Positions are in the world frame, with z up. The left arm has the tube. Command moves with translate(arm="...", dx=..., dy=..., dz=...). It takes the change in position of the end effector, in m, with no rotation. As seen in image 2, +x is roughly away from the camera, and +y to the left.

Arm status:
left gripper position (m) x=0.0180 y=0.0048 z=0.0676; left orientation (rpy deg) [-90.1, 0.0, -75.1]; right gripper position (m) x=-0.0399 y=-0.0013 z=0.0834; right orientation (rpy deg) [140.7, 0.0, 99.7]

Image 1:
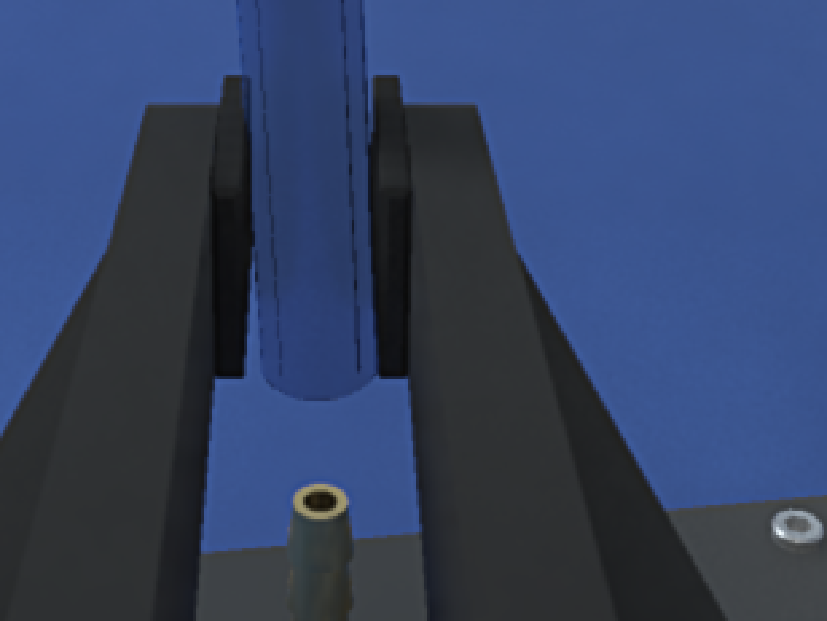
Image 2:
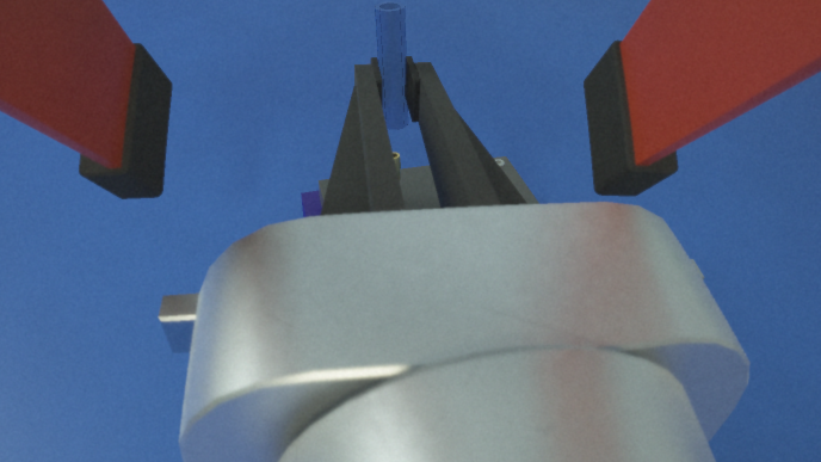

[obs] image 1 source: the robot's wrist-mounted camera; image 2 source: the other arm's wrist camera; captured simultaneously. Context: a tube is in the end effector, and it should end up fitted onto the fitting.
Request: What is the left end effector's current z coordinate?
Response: 0.0676
